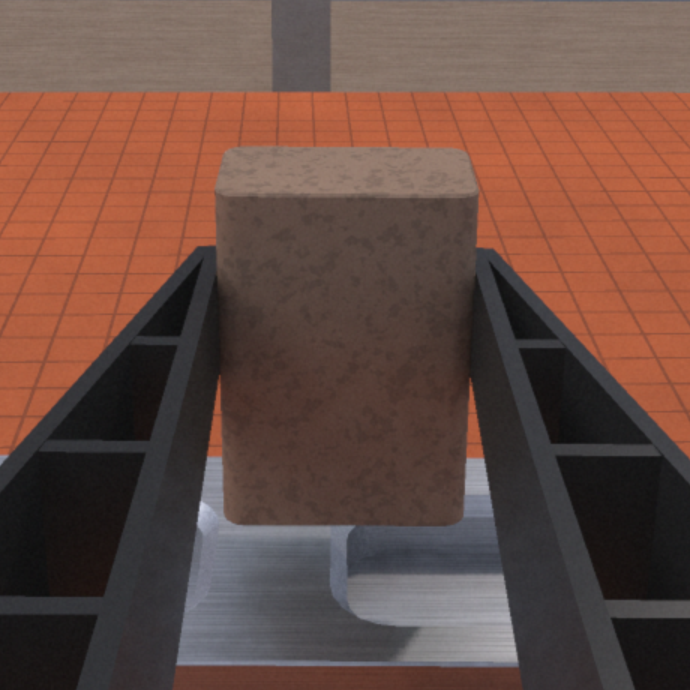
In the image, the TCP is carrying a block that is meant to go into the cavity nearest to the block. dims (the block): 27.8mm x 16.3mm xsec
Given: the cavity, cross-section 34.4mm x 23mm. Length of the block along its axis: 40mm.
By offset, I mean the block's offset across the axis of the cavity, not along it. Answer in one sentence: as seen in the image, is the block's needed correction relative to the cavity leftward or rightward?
Its needed correction is rightward.
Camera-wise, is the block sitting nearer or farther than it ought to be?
farther
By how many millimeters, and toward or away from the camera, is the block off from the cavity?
1.0 mm away from the camera.
